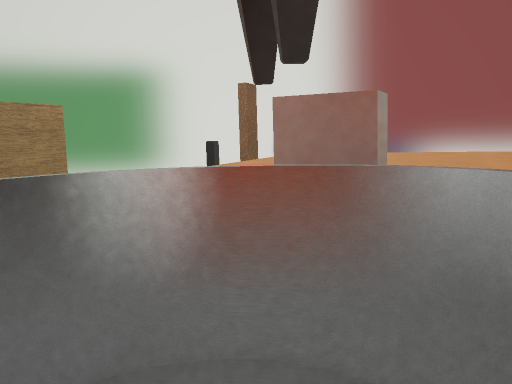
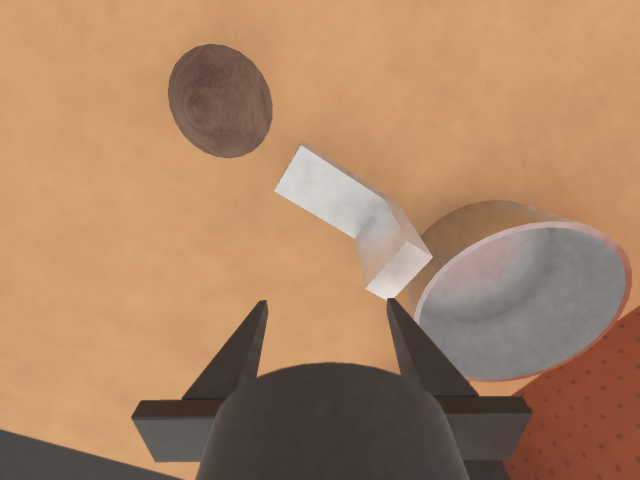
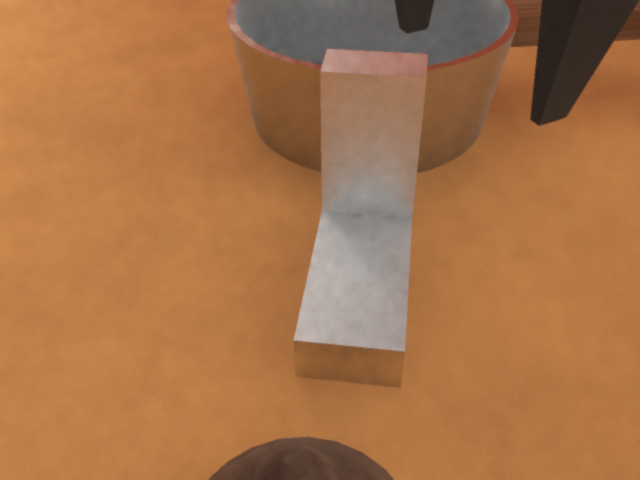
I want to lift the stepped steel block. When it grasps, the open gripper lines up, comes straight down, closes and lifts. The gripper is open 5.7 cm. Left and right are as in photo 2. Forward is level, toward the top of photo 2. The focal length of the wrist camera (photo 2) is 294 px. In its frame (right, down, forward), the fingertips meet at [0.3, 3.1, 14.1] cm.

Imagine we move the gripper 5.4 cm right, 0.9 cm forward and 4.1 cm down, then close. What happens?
A finger hits the stepped steel block on the way in.

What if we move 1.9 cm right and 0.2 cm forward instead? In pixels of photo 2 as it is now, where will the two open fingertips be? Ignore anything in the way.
[306, 302] and [426, 300]

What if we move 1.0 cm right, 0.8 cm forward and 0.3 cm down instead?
[287, 288] and [408, 286]

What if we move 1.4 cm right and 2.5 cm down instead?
[301, 275] and [404, 273]
